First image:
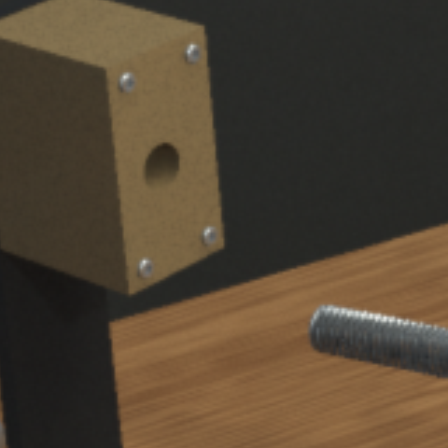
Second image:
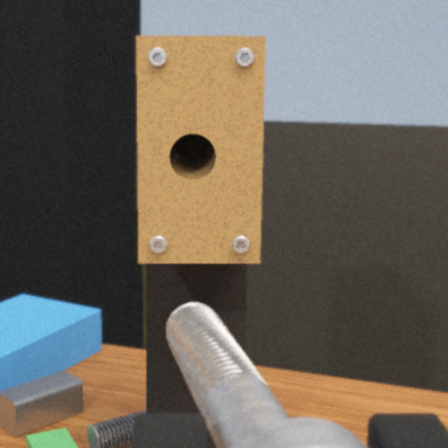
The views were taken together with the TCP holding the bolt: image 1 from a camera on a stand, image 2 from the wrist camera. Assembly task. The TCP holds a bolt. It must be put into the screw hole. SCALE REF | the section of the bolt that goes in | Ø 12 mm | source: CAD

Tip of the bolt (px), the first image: (320, 328)
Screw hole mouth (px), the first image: (161, 167)
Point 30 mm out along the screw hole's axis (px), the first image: (248, 194)
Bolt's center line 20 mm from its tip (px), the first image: (391, 342)
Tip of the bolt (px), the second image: (192, 328)
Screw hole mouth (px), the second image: (192, 156)
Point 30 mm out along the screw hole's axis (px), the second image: (194, 172)
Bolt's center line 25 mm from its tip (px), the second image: (218, 373)
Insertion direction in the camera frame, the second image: [0.00, -0.21, 0.98]
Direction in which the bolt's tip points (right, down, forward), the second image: [-0.18, -0.19, 0.97]
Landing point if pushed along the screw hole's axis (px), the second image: (190, 264)
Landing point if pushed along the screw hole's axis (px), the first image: (171, 275)
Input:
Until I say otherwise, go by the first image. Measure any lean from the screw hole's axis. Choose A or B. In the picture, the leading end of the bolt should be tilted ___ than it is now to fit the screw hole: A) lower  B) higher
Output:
B
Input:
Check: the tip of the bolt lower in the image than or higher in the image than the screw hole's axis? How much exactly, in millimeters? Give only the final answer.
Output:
25 mm lower
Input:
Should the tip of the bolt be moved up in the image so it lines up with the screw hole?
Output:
Yes
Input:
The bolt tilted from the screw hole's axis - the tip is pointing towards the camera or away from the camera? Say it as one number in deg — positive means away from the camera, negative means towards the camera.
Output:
-8
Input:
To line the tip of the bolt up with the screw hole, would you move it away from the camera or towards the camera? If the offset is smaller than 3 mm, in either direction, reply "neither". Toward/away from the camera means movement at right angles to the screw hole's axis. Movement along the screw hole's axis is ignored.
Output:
Towards
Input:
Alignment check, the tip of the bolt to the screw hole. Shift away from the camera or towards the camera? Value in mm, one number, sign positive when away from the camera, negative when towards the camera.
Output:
-16
